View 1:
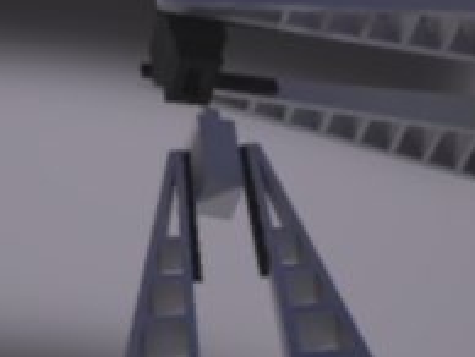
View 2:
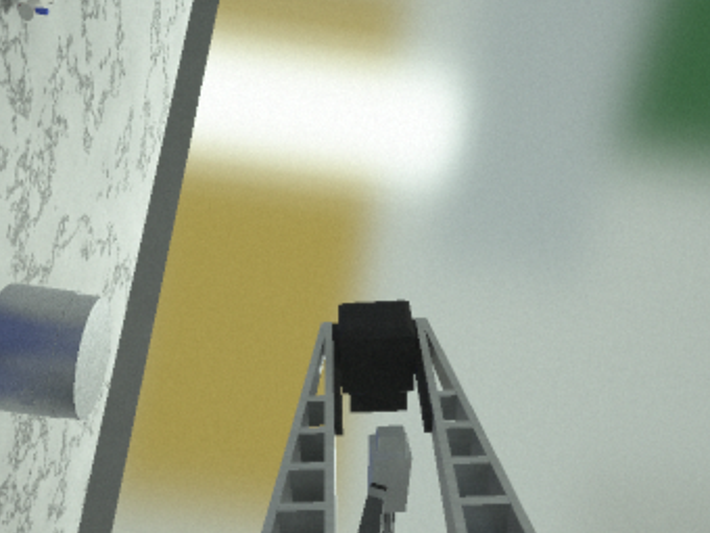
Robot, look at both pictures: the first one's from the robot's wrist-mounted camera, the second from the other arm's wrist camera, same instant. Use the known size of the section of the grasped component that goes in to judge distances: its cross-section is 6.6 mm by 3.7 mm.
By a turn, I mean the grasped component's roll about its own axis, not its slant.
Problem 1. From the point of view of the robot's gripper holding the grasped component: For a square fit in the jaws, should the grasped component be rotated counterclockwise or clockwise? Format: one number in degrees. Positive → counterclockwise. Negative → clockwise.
21

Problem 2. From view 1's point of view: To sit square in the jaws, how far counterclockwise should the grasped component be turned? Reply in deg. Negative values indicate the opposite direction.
21

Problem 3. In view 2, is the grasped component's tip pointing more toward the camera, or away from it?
toward

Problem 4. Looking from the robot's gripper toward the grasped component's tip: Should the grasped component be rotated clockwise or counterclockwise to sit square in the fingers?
counterclockwise

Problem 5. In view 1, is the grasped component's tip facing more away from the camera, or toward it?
away
